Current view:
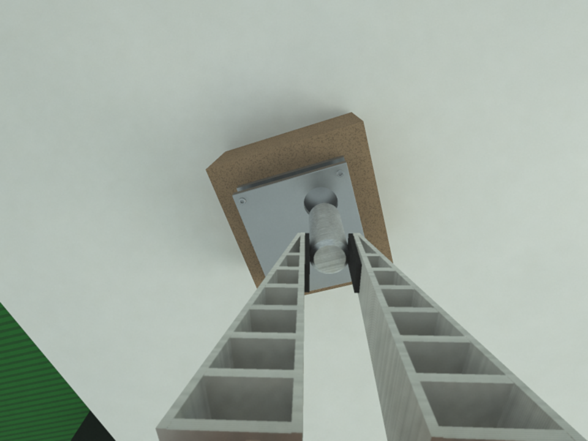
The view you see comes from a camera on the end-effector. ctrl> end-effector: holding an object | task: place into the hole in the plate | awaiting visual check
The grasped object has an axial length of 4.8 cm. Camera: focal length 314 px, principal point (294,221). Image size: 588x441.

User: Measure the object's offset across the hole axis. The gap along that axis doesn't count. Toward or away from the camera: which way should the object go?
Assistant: Away from the camera
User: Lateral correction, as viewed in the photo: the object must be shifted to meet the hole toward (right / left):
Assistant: Left
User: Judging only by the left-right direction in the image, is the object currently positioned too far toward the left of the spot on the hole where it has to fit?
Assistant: No
